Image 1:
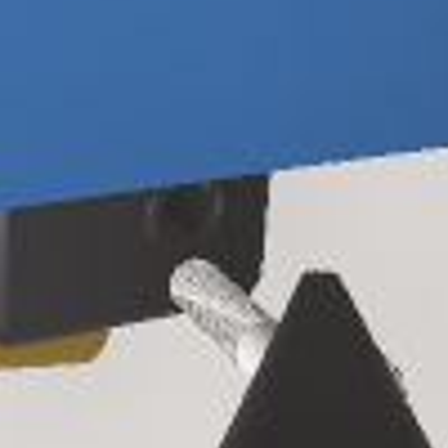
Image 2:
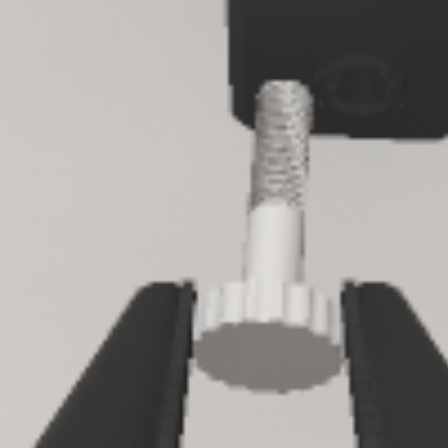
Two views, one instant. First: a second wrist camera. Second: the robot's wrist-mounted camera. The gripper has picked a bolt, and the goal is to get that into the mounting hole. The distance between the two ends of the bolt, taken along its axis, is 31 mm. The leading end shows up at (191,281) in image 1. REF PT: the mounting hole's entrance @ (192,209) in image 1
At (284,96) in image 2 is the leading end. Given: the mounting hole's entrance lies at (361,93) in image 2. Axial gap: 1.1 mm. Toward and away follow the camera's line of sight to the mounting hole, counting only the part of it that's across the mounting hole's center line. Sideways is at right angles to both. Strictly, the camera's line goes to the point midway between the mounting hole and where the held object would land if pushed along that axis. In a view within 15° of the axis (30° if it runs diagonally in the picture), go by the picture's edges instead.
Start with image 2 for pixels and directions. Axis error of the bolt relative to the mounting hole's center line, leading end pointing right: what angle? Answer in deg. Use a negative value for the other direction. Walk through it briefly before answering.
Leading end at (284,96)
30 mm back along its center line: (267,346)
If it were straight, that would be at (267,347)
The difference has a component of 0.4 px right
At about 10.78 px/mm, that's 0.4 / 10.78 = 0.0 mm
Its back end leans asin(0.0 / 30) = 0° that way
Answer: 0
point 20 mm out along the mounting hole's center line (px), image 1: (285,286)
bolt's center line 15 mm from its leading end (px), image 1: (257,342)
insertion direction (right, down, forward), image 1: [-0.53, -0.35, 0.77]
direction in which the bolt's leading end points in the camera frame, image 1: [-0.52, -0.35, 0.78]
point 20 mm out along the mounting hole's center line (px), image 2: (358,250)
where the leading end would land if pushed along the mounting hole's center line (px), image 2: (285,89)
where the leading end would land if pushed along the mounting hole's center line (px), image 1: (187,277)
